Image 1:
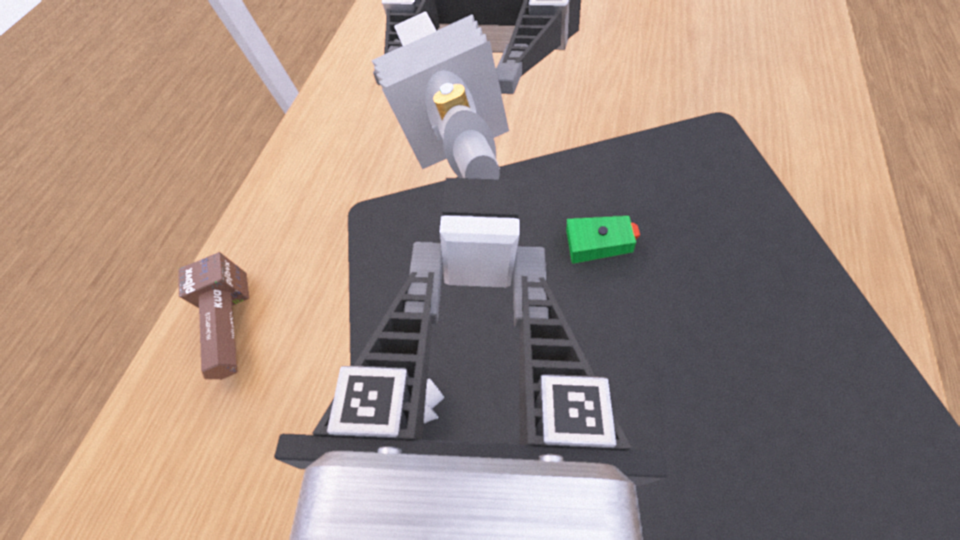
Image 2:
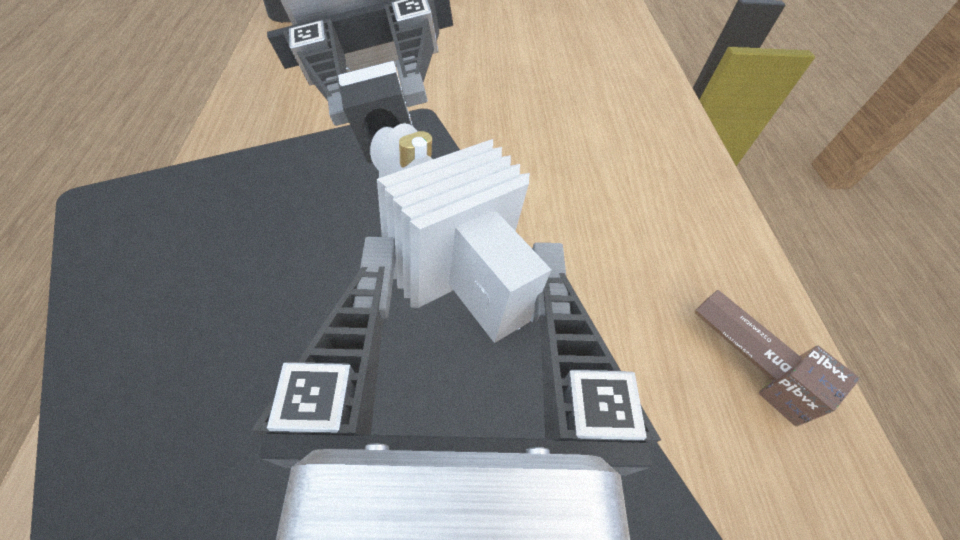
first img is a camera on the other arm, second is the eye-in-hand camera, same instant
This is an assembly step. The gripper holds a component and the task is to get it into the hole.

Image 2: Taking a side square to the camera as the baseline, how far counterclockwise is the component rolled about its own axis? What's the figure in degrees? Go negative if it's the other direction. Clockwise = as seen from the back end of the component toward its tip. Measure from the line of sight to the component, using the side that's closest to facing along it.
-29.6
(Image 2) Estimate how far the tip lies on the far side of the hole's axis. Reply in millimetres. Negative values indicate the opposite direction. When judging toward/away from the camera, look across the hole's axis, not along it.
-2.9
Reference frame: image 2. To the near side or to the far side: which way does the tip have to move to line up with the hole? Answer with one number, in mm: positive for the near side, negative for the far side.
-2.9
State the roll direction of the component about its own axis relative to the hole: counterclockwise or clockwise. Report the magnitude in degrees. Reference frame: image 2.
Clockwise, 14.8°
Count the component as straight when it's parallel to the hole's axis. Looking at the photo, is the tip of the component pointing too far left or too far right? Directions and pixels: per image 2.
It's pointing too far left.
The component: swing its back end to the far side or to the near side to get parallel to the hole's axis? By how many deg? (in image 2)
Far side, 1.3°
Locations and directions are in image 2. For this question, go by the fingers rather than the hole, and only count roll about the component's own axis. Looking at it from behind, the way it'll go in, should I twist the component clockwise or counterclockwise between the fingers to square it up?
counterclockwise
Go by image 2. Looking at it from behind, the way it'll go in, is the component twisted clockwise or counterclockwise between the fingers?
clockwise
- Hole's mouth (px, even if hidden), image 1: x=480, y=208
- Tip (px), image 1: x=482, y=174
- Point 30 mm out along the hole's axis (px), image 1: x=483, y=149
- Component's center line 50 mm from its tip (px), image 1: x=443, y=95
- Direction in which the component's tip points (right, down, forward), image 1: [0.32, 0.79, -0.52]
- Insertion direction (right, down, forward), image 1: [-0.04, 0.85, -0.53]
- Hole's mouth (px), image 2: x=383, y=131
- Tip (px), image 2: x=385, y=148
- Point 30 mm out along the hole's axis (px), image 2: x=393, y=183
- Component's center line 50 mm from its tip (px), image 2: x=454, y=230
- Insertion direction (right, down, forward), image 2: [-0.24, -0.83, 0.51]
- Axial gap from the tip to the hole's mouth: 13.7 mm
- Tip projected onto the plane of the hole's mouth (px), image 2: x=381, y=125
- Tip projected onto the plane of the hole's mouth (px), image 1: x=481, y=203
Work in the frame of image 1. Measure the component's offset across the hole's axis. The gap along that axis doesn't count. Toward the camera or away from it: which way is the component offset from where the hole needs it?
Toward
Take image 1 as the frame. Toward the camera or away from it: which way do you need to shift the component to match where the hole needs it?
Away
